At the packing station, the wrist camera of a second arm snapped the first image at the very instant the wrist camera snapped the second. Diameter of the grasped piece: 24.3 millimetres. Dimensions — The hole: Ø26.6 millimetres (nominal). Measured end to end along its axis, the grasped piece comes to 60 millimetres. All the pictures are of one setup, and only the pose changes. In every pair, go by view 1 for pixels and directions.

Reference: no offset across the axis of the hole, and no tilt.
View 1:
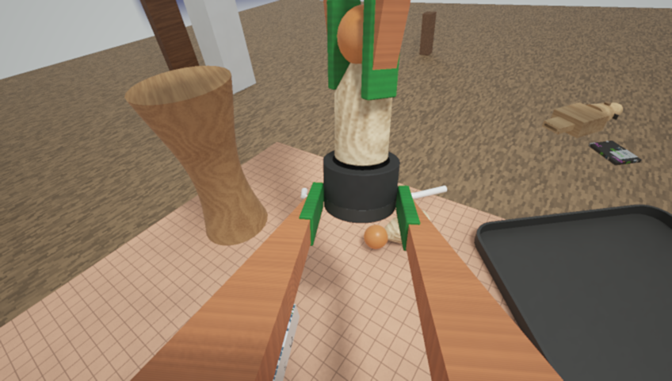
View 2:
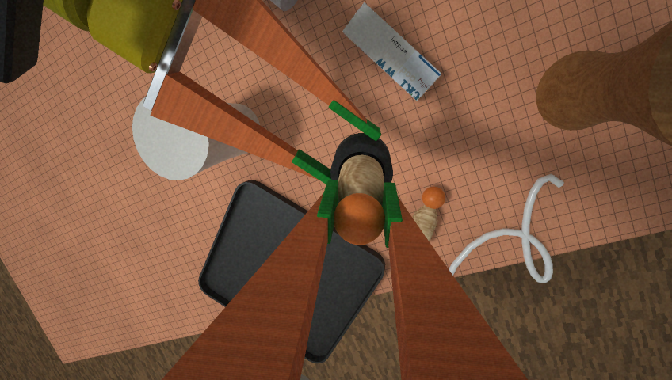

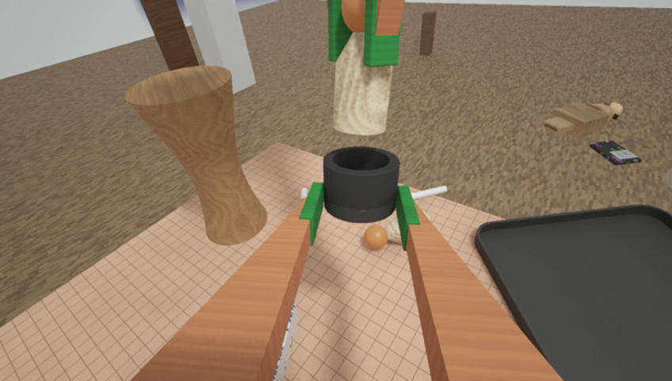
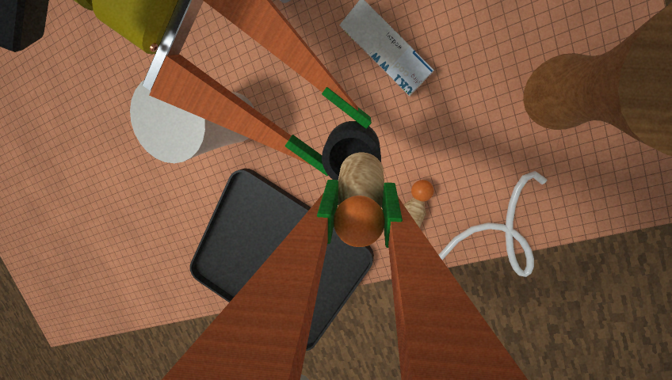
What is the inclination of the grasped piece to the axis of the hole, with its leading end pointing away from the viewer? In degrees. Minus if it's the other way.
-2
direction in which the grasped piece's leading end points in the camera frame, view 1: [-0.05, 0.90, 0.43]
